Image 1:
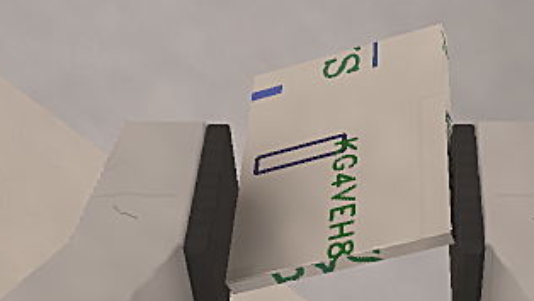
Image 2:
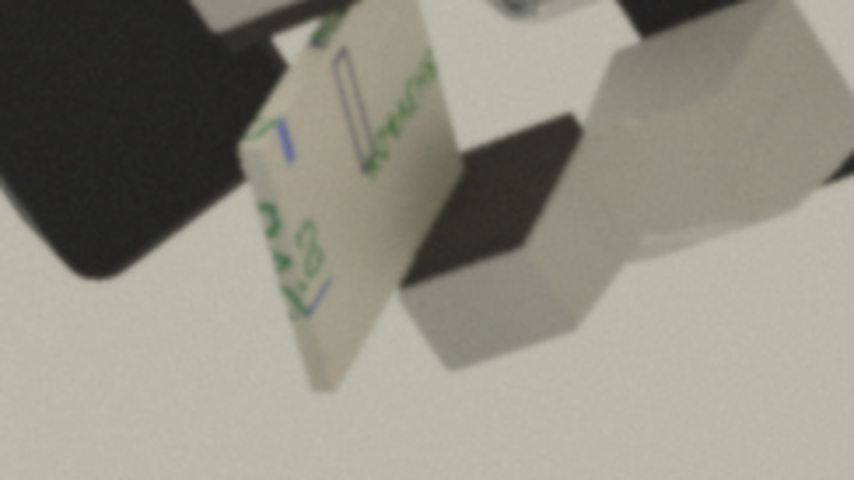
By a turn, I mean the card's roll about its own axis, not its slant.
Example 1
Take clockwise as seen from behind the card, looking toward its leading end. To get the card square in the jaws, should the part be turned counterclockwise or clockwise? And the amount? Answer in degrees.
20 degrees clockwise

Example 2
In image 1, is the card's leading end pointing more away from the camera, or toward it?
away

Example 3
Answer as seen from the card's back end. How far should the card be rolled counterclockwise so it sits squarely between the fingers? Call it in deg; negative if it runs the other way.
-20

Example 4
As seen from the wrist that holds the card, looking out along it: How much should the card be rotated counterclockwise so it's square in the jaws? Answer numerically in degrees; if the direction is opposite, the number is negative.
-20

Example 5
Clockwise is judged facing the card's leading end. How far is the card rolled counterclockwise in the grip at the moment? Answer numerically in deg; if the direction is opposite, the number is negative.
-20
